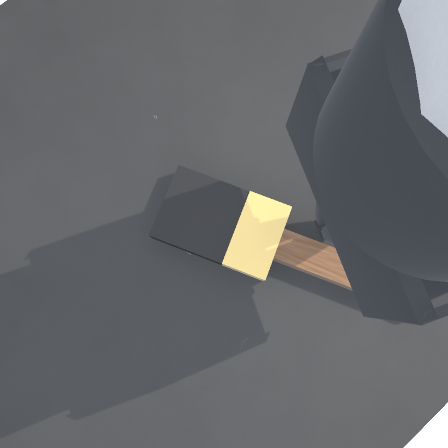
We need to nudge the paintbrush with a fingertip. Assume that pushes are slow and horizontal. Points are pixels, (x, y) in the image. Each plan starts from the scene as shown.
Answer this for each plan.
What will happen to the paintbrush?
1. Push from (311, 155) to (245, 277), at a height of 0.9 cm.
It slides, and turns counterclockwise by about 30° (seen from above).
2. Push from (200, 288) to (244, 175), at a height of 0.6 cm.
It slides, and turns clockwise by about 40° (seen from above).
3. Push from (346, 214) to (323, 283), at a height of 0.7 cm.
It slides, and turns clockwise by about 25° (seen from above).
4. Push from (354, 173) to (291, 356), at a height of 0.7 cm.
It slides, and turns clockwise by about 50° (seen from above).
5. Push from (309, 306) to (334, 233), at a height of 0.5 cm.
It slides, and turns counterclockwise by about 25° (seen from above).
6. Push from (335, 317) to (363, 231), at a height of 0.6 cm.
It slides, and turns counterclockwise by about 30° (seen from above).
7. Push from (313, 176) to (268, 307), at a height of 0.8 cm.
It slides, and turns clockwise by about 30° (seen from above).
